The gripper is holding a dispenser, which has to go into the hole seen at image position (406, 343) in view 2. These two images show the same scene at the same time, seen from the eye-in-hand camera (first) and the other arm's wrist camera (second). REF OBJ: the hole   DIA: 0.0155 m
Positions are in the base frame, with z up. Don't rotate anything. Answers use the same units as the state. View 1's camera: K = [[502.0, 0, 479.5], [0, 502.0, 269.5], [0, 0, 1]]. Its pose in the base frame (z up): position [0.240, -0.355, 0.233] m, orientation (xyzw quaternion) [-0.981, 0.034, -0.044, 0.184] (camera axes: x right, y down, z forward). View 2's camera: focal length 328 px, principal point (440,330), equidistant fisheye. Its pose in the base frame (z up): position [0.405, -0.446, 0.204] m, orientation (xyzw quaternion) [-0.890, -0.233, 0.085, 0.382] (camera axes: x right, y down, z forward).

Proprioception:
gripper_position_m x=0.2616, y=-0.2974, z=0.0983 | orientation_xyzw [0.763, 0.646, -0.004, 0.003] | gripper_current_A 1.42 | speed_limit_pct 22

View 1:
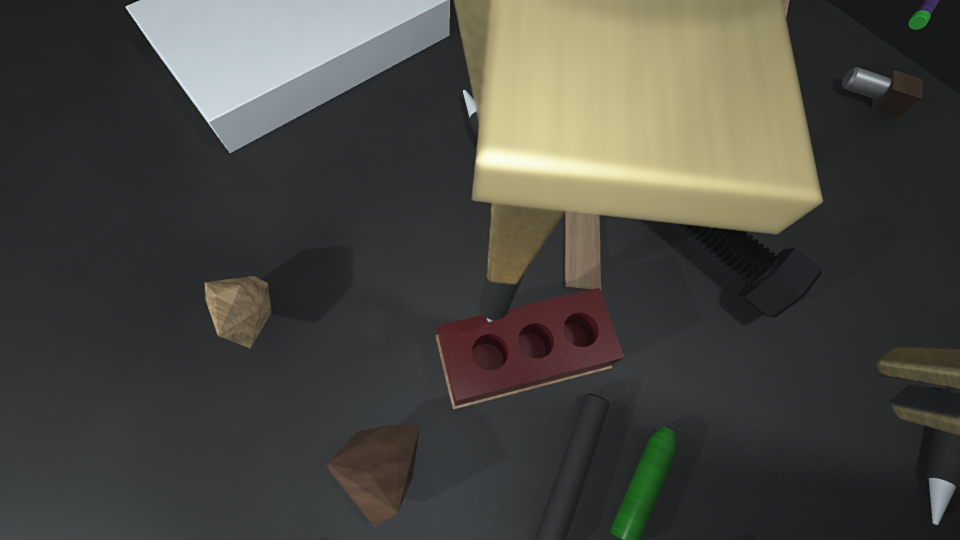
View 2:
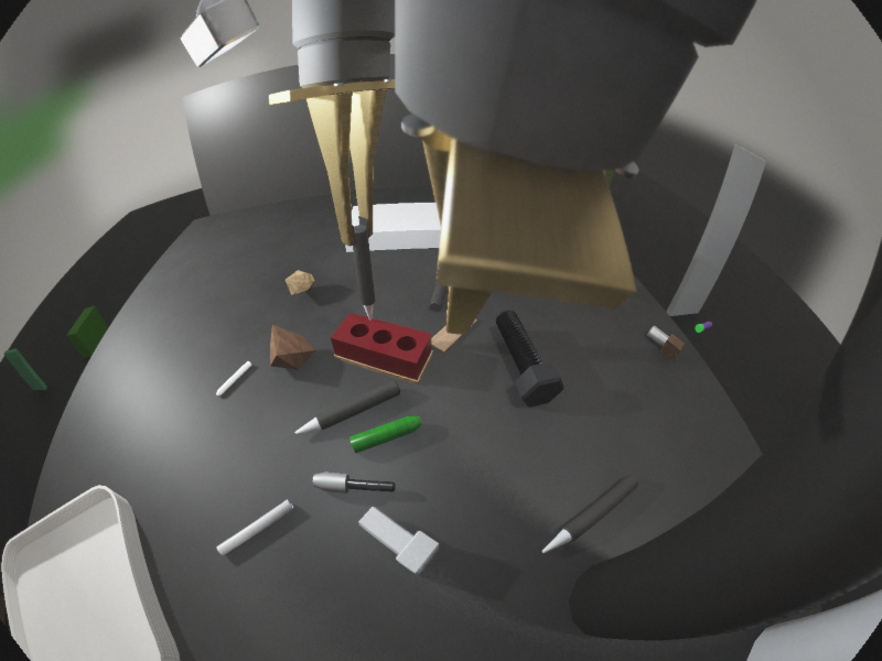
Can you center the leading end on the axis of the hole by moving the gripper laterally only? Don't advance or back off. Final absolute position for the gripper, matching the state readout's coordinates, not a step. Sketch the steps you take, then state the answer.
Now at x=0.2616, y=-0.2974, z=0.0983
Move by x=0.0395, y=-0.0064, z=0.0000
x: 0.2616 + 0.0395 = 0.3011
y: -0.2974 - 0.0064 = -0.3038
z: 0.0983 + 0.0000 = 0.0983
=> x=0.3011, y=-0.3038, z=0.0983
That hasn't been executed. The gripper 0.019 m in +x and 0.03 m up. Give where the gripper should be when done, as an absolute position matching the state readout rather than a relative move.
x=0.2806, y=-0.2974, z=0.1283
